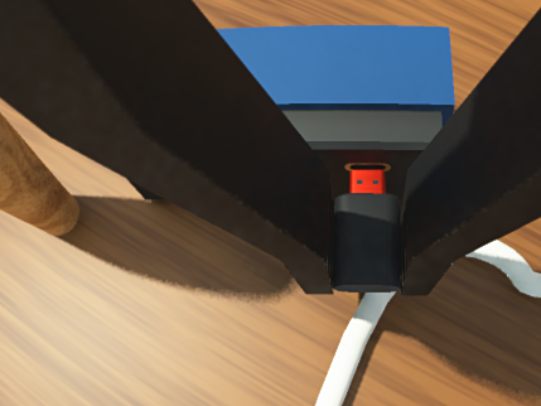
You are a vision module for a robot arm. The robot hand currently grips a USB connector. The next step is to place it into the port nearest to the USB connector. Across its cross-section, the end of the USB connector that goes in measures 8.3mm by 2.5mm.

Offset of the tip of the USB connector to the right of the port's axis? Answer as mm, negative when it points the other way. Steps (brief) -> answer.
Tip at (367, 171), port at (367, 167)
Gap along the axis ≈ 1.1 mm
Pushed straight in, it lands at (367, 167)
Its miss has a component of 0.1 px to the left
Scale that way ≈ 4.24 px/mm
Offset = 0.1 / 4.24 = 0.0 mm
Answer: 0.0

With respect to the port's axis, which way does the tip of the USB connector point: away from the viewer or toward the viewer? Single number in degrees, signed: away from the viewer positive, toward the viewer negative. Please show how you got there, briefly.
If it were straight, the USB connector would be seen about 66° from end-on
It's seen about 66° from end-on
Its back end leans 66 - 66 = 0°
Answer: 0
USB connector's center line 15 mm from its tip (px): (367, 231)
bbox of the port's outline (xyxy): [349, 164, 385, 169]
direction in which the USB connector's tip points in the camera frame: [0.01, -0.96, 0.28]
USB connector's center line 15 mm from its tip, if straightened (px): (367, 231)
